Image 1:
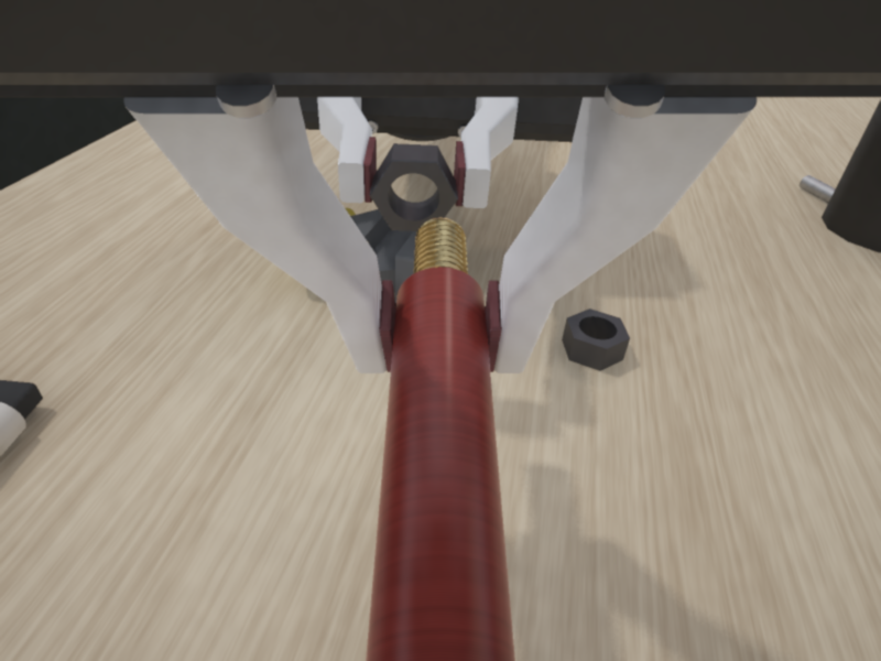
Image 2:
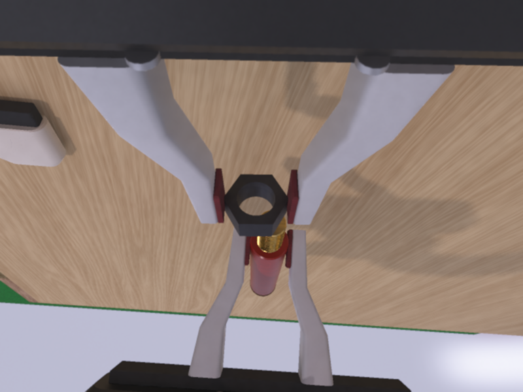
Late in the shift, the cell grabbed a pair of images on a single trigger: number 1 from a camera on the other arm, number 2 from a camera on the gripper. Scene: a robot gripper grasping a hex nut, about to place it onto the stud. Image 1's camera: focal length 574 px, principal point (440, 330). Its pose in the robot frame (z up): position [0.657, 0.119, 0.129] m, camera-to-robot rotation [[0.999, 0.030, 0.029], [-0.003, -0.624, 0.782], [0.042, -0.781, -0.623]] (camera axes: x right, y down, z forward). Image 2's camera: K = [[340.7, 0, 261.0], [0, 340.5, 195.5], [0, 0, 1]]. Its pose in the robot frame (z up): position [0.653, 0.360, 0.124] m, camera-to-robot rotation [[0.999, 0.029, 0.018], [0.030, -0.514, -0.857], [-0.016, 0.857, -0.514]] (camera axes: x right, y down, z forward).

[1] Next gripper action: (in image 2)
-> Swing the hex nut's back end 3.5° to the near side, pivoting on its leading end. Move the hex nut 6.6 mm right and 2.4 mm to the far side. Then slide it straight on.
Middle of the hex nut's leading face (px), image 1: (413, 197)
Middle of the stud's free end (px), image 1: (440, 238)
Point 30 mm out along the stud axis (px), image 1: (440, 175)
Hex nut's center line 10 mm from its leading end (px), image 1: (414, 180)
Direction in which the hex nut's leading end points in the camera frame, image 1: [0.01, 0.64, -0.77]
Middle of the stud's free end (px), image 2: (272, 222)
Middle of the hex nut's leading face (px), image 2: (255, 212)
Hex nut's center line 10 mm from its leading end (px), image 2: (256, 198)
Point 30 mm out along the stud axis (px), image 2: (277, 188)
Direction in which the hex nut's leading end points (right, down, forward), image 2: [-0.02, 0.50, 0.87]
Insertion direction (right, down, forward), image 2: [-0.03, 0.44, 0.90]
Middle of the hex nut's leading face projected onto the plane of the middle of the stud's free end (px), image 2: (255, 226)
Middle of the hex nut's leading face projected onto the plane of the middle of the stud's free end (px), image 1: (411, 230)
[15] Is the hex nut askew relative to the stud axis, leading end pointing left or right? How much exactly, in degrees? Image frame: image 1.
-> Right, 0.5°
